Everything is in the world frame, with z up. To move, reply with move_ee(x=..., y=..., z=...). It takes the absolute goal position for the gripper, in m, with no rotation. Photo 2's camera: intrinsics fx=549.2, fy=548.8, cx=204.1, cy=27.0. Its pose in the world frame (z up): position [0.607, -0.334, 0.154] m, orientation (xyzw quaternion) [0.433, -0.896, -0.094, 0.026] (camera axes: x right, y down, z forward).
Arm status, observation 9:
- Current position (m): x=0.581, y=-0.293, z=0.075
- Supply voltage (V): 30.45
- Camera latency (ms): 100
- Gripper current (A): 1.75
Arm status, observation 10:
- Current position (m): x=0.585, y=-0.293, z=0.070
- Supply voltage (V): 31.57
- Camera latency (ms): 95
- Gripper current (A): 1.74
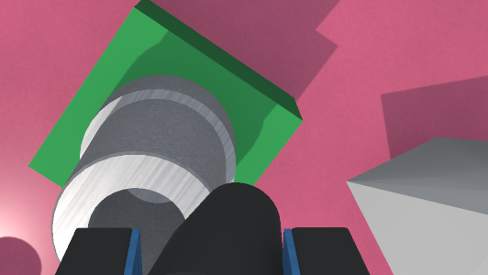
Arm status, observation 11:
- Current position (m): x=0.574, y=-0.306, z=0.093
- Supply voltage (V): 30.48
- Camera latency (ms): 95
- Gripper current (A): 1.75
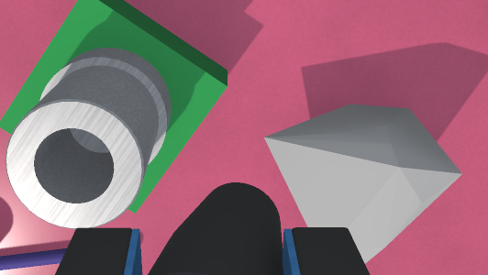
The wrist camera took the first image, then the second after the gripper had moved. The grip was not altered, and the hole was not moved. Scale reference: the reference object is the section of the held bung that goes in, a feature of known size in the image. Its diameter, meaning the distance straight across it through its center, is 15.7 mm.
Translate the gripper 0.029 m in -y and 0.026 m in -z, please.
move_ee(x=0.574, y=-0.335, z=0.067)

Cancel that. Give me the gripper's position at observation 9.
x=0.581, y=-0.293, z=0.075
